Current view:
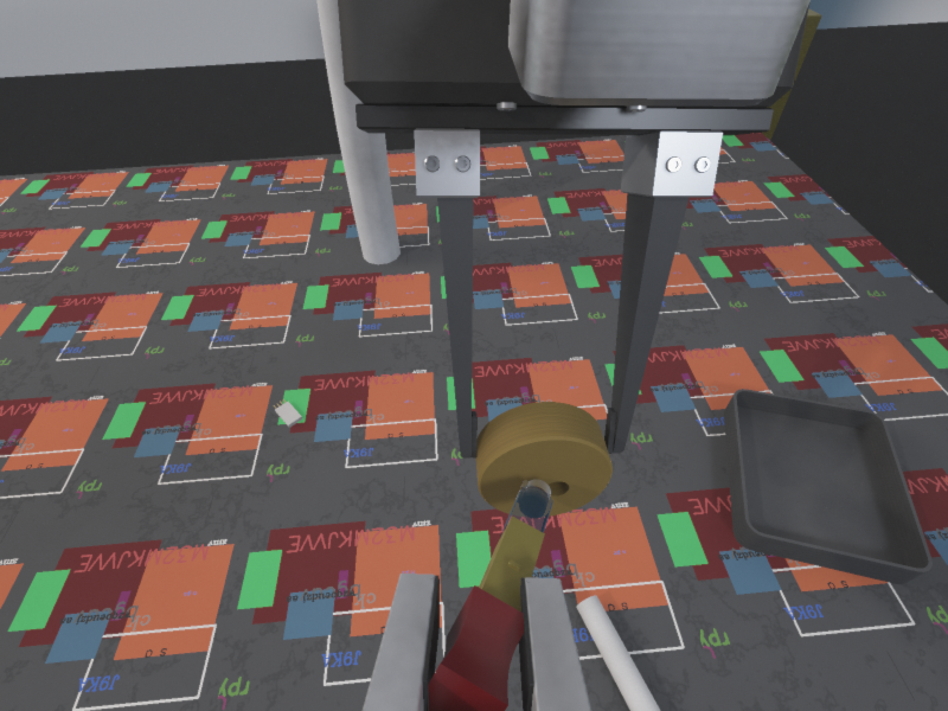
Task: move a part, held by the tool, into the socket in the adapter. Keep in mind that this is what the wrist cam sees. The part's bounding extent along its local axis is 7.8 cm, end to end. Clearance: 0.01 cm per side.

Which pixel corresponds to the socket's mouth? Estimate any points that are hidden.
(556, 489)

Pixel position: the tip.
(538, 489)

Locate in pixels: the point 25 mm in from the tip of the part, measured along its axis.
(520, 537)

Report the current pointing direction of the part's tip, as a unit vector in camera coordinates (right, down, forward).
[0.33, -0.34, 0.88]

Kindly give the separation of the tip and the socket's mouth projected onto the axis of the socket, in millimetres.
4

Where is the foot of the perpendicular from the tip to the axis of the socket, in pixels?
(558, 498)

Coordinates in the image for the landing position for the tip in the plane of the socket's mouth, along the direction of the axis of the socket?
(536, 480)

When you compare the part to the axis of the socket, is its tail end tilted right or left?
Left

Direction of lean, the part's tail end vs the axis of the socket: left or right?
Left

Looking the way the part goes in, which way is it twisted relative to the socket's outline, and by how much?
Clockwise, 17°

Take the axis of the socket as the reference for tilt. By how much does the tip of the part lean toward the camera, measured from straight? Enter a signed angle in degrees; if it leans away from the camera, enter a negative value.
-25°

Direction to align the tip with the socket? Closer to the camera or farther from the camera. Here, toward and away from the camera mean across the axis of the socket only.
Farther

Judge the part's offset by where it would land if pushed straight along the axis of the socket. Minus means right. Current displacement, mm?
6 mm
